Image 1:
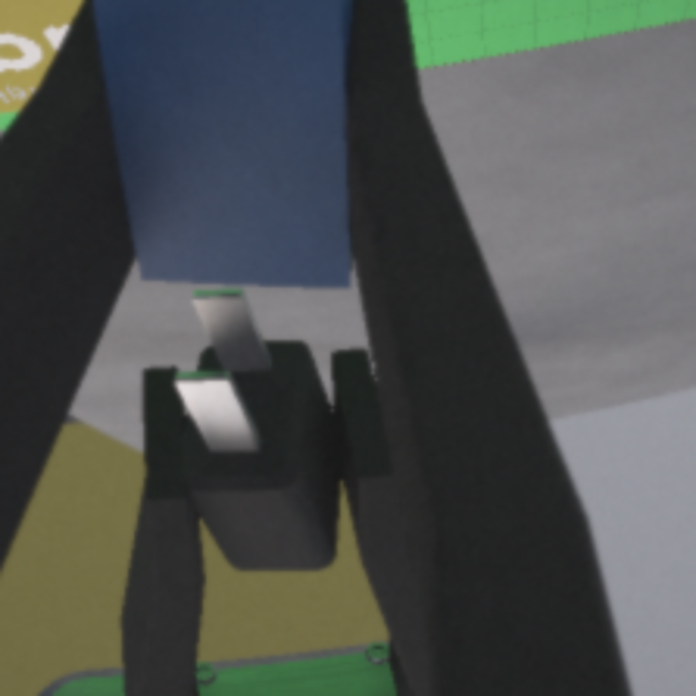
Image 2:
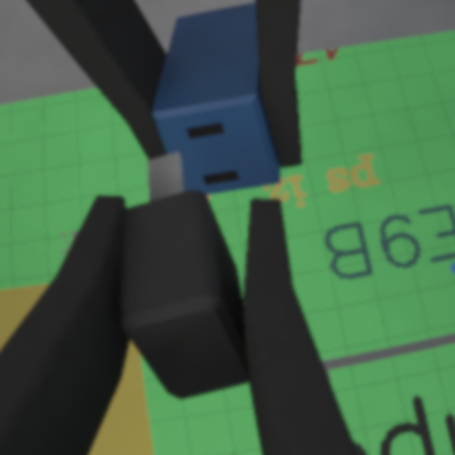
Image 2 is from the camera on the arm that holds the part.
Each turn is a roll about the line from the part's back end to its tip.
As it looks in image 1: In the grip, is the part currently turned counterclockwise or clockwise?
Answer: Clockwise

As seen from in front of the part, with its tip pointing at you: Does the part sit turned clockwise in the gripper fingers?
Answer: Yes

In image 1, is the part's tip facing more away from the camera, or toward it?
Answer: Toward

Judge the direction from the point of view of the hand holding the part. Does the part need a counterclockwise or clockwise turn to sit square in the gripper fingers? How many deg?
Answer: Clockwise, 12.9°

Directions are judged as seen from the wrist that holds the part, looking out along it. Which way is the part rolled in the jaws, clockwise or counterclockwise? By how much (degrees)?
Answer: Counterclockwise, 12.9°
